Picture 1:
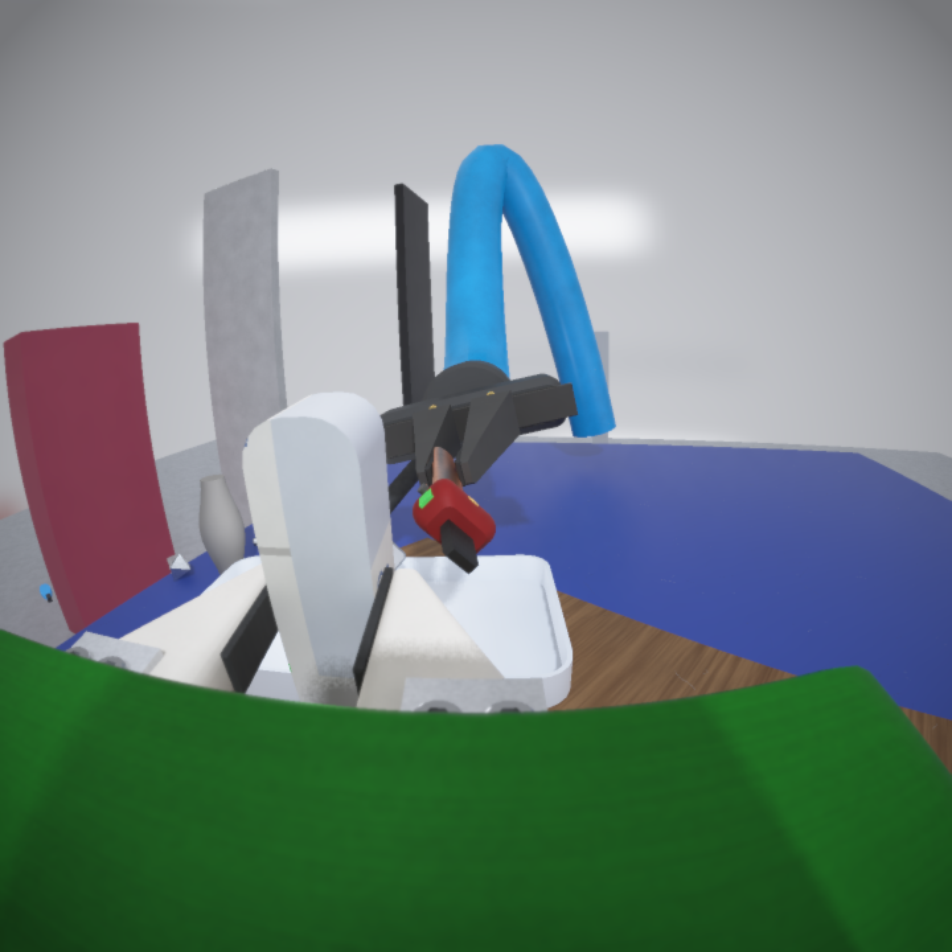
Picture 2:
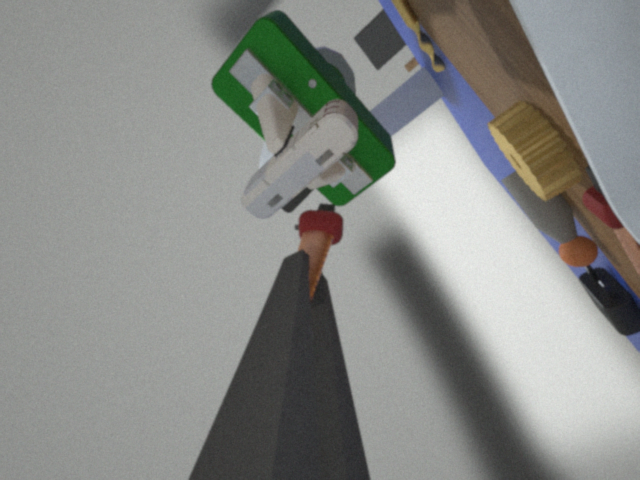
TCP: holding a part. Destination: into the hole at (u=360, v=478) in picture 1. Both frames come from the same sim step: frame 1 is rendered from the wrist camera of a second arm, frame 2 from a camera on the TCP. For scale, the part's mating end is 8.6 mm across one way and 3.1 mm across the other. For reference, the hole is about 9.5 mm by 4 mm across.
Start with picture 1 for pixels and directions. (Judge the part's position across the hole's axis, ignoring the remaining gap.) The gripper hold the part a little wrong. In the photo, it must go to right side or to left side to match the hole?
Left side
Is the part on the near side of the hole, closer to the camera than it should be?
No
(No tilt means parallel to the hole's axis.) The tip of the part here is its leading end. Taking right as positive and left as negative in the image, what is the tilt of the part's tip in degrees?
6°
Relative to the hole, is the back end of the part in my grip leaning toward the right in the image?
No
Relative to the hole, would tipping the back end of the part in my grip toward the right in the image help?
Yes
